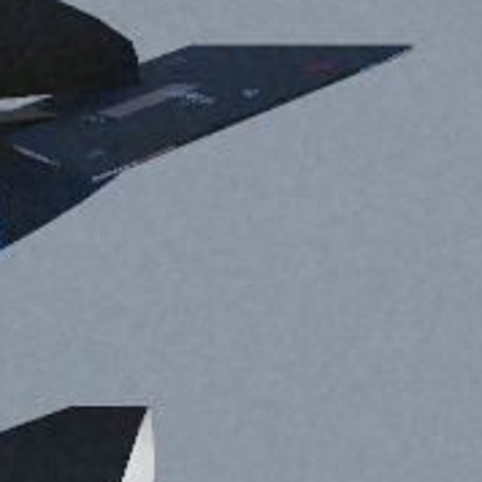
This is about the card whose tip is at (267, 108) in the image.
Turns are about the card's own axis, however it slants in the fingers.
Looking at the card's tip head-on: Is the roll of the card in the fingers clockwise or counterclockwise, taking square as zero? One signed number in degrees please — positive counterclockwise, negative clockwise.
+13.5
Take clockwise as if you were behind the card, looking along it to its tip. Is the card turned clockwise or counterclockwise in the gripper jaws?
Clockwise
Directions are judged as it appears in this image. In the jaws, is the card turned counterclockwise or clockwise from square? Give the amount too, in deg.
Counterclockwise, 13.5°
